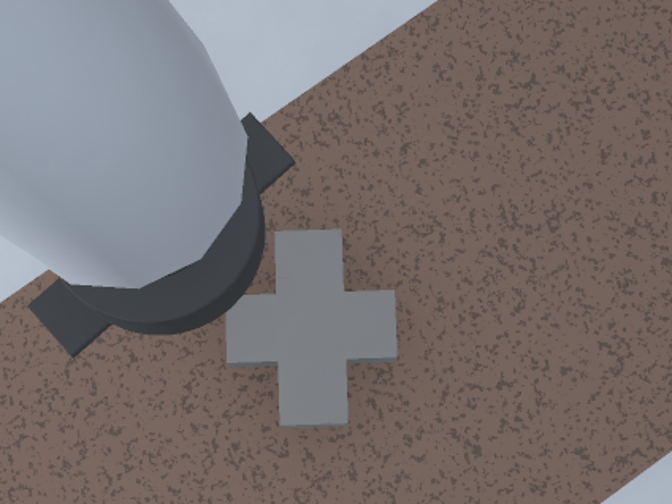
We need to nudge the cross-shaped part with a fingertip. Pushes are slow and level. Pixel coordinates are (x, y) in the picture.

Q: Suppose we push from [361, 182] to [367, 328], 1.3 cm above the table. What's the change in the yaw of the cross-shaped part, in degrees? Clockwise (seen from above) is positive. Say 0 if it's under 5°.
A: 26
